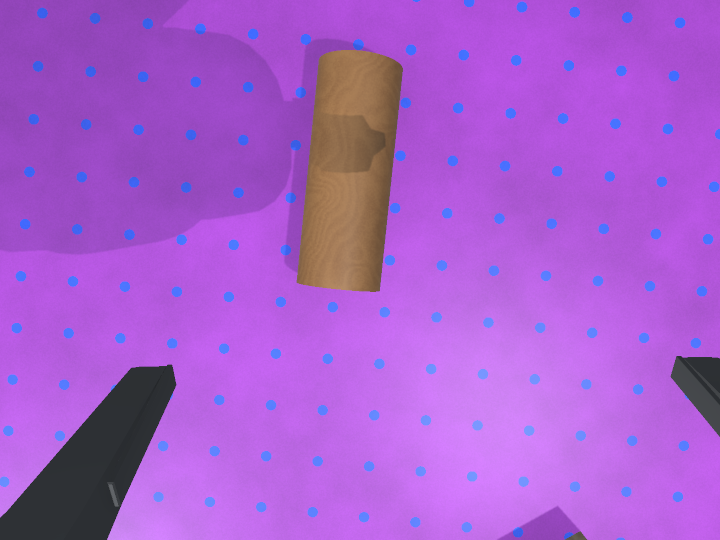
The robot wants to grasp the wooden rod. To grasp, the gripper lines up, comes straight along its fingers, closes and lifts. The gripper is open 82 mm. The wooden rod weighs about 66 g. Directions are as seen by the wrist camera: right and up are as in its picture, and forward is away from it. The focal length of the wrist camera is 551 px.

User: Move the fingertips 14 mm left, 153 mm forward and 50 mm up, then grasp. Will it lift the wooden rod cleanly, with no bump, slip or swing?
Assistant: Yes

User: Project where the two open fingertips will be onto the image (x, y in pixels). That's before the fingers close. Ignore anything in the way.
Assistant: [259, 196] and [444, 192]

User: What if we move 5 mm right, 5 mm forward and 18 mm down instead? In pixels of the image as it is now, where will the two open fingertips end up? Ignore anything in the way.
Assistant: [214, 471] and [686, 463]

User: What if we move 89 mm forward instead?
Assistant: [266, 321] and [518, 317]
